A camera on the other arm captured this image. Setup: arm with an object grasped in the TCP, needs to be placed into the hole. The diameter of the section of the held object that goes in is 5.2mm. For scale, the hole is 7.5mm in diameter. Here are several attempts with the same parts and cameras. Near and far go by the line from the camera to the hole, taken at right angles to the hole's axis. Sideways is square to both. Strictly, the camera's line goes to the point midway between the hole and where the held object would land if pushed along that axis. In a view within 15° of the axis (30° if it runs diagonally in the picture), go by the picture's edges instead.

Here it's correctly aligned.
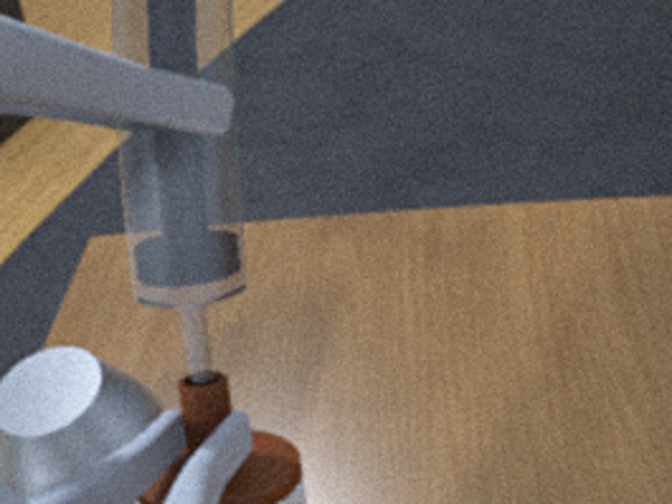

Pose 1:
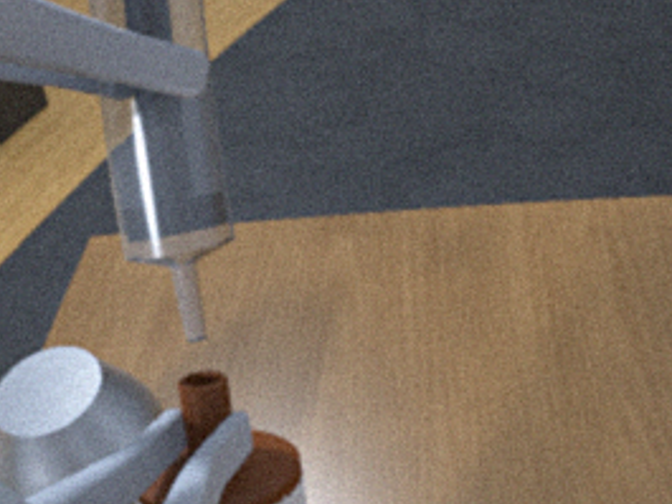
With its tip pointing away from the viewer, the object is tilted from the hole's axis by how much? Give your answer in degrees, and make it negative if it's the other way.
-8
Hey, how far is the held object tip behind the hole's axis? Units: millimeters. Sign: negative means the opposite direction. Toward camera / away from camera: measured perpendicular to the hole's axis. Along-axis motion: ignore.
3
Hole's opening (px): (202,379)
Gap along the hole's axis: 7 mm

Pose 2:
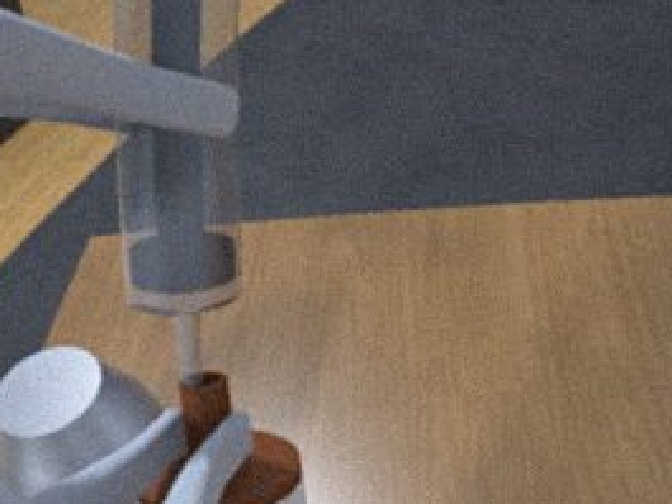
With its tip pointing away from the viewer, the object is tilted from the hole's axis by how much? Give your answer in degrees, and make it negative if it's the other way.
4
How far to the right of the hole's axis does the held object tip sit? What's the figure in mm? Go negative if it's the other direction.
-2
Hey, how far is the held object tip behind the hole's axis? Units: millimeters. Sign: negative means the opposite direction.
-1
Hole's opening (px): (202,379)
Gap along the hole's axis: 0 mm

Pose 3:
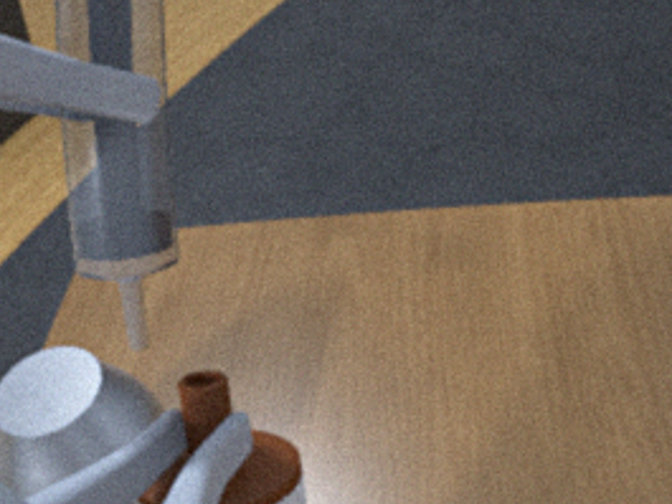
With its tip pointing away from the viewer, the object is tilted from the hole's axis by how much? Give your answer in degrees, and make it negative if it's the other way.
0
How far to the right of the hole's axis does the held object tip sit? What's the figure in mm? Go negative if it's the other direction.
-12
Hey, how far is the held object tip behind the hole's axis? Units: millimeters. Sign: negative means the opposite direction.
18
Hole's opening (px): (202,379)
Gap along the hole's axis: 2 mm

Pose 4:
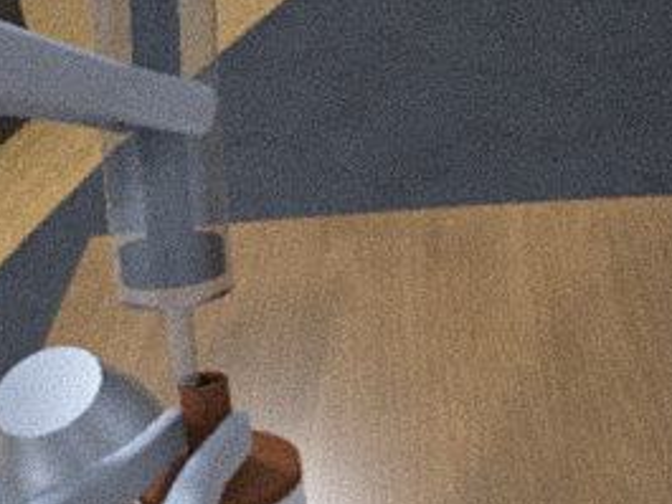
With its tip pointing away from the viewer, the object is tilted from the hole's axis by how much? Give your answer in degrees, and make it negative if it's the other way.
0
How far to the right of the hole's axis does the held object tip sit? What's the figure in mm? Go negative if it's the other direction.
-3
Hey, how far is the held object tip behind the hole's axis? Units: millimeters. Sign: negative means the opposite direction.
-2
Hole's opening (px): (202,379)
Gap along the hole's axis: 1 mm

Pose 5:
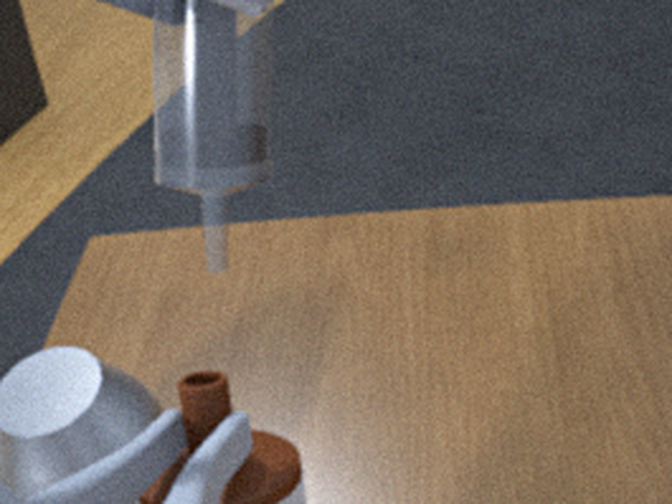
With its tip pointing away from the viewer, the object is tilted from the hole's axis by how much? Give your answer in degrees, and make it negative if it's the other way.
1
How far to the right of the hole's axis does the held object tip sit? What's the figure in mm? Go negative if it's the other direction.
6
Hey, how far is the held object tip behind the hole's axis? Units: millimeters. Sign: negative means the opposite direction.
3
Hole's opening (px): (202,379)
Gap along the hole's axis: 20 mm

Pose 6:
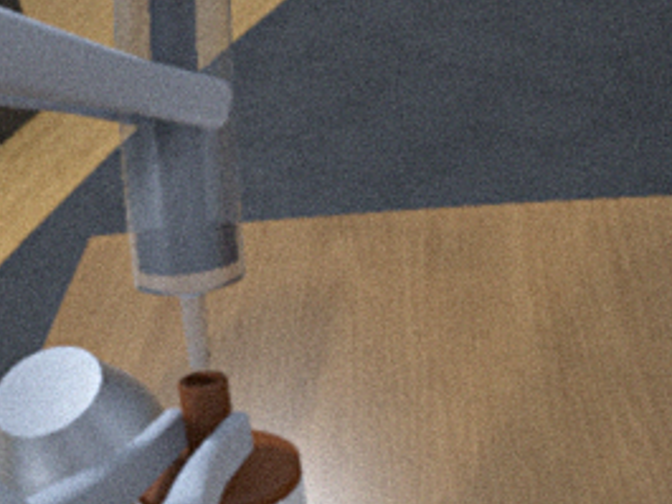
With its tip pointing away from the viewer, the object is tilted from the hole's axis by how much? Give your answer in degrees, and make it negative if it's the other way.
0
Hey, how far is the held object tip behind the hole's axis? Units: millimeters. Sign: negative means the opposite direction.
5
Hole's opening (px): (202,379)
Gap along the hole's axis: 1 mm

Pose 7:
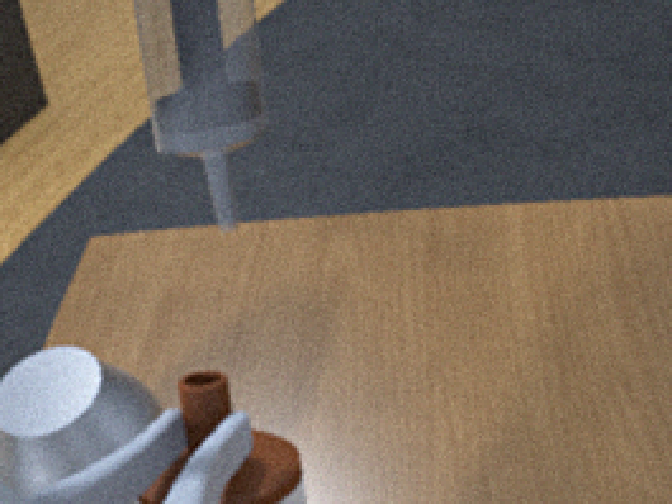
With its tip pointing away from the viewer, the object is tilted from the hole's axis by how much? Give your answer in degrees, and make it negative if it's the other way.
3
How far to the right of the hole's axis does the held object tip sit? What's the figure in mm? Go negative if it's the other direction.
9
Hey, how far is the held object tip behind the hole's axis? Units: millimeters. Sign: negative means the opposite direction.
6
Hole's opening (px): (202,379)
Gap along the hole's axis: 28 mm
